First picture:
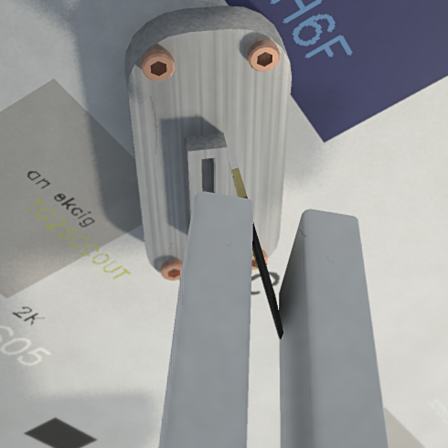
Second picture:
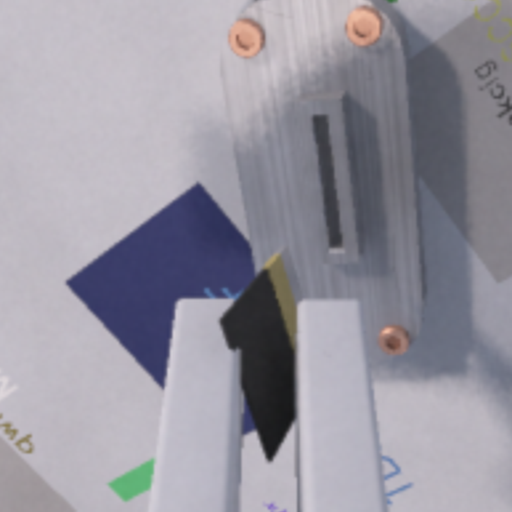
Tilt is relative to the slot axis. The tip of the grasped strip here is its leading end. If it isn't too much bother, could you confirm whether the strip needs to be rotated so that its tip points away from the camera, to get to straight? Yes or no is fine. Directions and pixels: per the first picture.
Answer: Yes

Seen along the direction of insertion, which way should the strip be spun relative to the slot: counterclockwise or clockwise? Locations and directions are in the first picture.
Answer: It should be spun clockwise.

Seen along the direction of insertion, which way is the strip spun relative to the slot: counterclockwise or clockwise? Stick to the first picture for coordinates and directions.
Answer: It's spun counterclockwise.

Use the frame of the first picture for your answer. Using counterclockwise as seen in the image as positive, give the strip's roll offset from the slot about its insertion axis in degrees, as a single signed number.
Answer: 10

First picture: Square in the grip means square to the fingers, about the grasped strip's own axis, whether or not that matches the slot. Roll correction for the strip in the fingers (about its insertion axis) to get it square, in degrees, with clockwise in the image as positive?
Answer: 18°

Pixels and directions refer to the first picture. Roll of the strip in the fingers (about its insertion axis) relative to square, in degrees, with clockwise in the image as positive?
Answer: -18°

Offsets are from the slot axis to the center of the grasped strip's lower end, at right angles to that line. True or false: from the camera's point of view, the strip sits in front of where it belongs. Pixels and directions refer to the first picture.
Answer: True

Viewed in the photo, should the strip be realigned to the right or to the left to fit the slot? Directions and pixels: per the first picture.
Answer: Left

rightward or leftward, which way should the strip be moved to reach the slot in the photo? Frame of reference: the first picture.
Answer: leftward

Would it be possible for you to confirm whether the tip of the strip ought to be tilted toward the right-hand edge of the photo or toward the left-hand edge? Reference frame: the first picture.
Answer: It ought to be tilted toward the right-hand edge.

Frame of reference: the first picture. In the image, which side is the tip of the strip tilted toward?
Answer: Left
